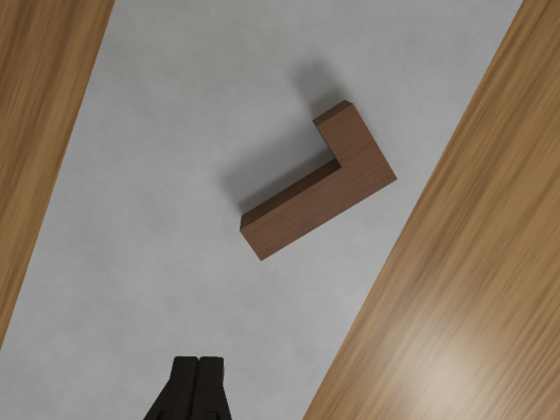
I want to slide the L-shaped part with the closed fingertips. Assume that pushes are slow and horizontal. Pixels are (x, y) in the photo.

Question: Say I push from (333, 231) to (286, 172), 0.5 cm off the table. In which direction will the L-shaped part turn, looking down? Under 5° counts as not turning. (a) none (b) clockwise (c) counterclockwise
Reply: b
